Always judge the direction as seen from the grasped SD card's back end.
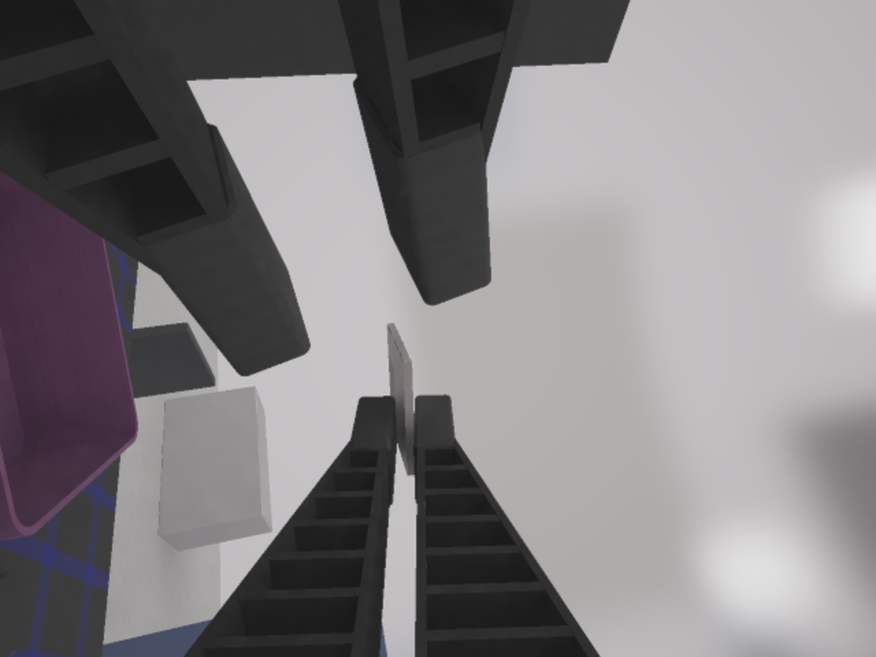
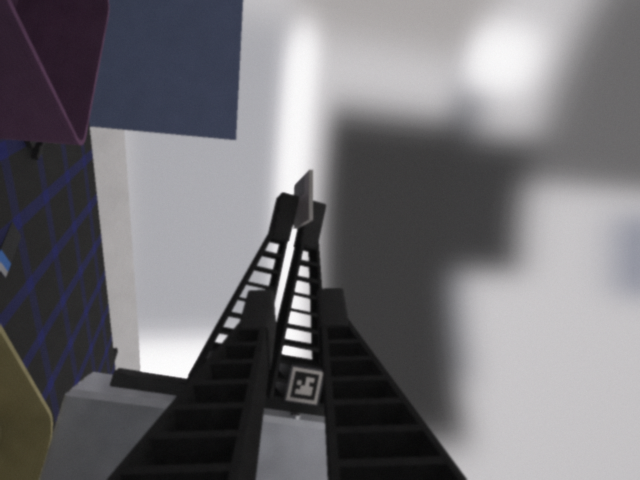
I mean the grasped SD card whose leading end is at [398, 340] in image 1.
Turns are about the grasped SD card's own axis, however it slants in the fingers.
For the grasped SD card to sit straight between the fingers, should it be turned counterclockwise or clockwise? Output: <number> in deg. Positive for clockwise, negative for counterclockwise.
-12.2
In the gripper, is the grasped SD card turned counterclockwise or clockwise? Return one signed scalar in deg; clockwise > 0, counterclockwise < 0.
12.2
